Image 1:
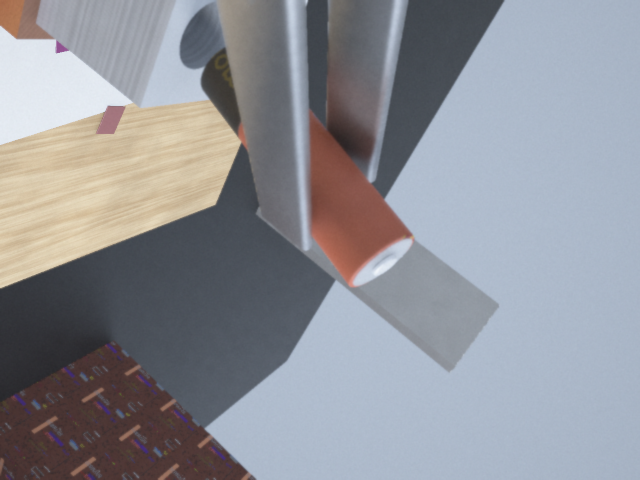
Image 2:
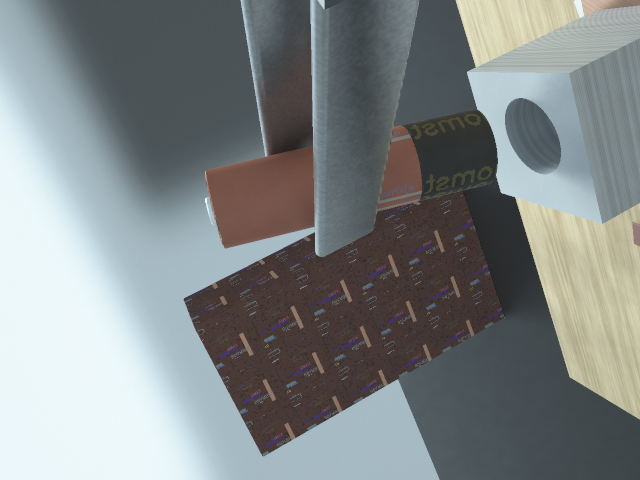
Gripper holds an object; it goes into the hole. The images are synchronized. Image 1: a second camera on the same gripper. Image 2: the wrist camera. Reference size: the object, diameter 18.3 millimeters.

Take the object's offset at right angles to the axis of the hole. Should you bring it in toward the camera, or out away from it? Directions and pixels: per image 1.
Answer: Out away from it
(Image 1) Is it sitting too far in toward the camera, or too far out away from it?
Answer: Too far in toward the camera
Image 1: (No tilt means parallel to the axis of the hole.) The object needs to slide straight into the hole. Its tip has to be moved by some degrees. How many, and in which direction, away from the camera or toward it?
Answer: 6 degrees, toward the camera.
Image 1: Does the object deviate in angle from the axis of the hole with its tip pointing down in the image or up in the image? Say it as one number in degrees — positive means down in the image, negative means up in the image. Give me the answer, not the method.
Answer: -13
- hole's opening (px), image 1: (207, 36)
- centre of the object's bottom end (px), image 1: (230, 68)
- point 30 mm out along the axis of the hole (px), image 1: (291, 97)
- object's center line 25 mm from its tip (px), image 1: (284, 137)
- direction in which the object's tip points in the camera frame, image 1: [-0.57, -0.76, 0.32]
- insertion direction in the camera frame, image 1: [-0.75, -0.60, 0.26]
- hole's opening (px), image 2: (531, 136)
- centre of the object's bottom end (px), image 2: (481, 146)
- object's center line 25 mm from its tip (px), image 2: (381, 170)
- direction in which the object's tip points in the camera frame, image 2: [0.96, -0.24, 0.11]
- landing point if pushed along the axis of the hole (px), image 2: (522, 125)
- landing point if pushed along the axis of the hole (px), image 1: (197, 44)
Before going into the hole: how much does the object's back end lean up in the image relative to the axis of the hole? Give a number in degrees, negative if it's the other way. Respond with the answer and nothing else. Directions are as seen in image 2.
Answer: 13
